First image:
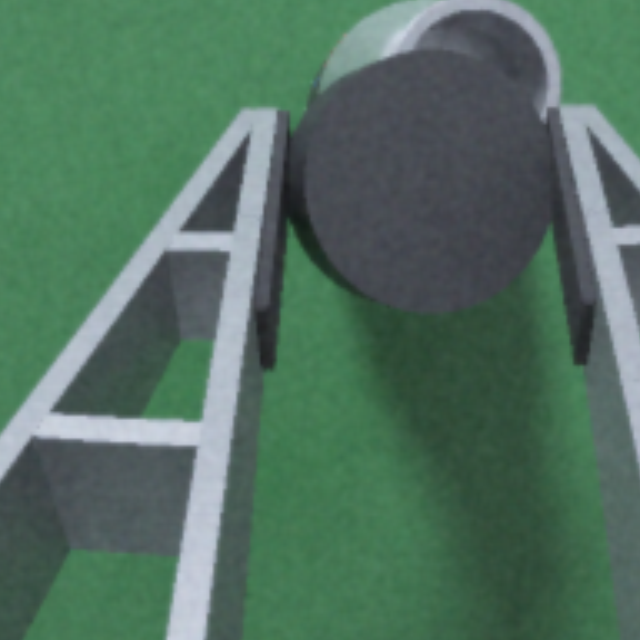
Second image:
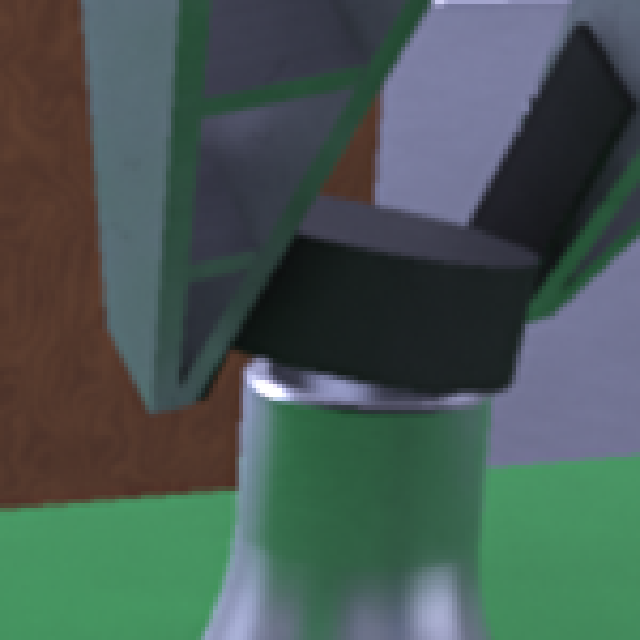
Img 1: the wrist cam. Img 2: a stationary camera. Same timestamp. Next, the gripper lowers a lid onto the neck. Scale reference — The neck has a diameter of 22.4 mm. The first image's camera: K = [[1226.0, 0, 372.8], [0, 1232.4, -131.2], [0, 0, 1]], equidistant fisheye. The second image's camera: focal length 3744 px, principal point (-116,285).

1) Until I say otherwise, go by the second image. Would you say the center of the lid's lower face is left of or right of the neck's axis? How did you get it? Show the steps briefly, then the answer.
Leading end at (346,351), neck at (368,376)
Gap along the axis ≈ 6.3 mm
Pushed straight on, it lands at (341,421)
Its miss has a component of 23.8 px left
Scale that way ≈ 11.34 px/mm
Offset = 23.8 / 11.34 = 2.1 mm
=> Left
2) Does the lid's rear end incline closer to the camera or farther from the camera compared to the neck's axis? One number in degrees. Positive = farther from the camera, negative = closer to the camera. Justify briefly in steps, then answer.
If it were straight, the lid would be seen about 76° from end-on
It's seen about 80° from end-on
Its rear end leans 80 - 76 = 4° farther from the camera, so its leading end points closer to the camera
=> 4
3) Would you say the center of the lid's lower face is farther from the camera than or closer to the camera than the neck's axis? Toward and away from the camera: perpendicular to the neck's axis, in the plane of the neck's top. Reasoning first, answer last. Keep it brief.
The second image: leading end at (346,351), neck at (368,376)
The first image: leading end at (404,182), neck at (477,81)
Let g be the gap along the axis, d the offset away from the second image's camera, and s the offset to the right in the second image
s ≈ -2.1 mm
In the second image it looks 1.9 mm out along the axis: 0.97 g + 0.26 d = 1.9
In the first image it looks -12.7 mm out along the axis: 0.23 g + 0.81 d + 0.55 s = -12.7
Solving: g = 6.3 mm, d = -16.0 mm
=> Closer
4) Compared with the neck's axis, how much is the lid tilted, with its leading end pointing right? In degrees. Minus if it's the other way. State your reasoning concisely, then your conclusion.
Leading end at (346,351)
10 mm back along its center line: (369,239)
If it were straight, that would be at (353,239)
The difference has a component of 15.3 px right
At about 11.73 px/mm, that's 15.3 / 11.73 = 1.3 mm
Its rear end leans asin(1.3 / 10) = 7° that way, so its leading end points left
=> -7
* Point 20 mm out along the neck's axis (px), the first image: (514,64)
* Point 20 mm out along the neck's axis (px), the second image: (383,160)
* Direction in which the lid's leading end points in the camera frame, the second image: [-0.18, 0.97, 0.17]
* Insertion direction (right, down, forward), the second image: [-0.04, 0.97, 0.24]
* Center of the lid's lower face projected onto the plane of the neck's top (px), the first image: (396,183)
